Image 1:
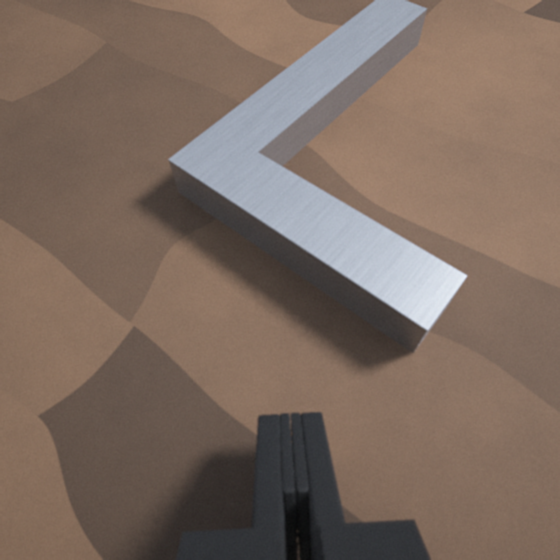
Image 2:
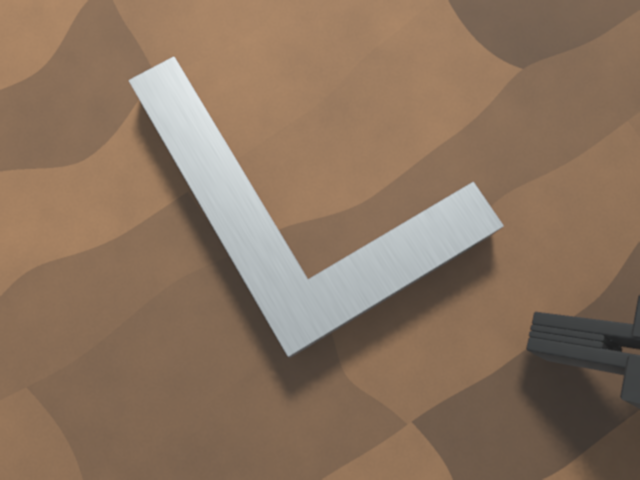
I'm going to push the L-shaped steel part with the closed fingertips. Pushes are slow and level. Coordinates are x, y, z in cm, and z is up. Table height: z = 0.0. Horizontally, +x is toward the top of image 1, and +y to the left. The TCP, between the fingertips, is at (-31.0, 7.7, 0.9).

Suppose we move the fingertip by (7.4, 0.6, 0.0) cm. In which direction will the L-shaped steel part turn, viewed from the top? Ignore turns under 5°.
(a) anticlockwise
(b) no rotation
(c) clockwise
b
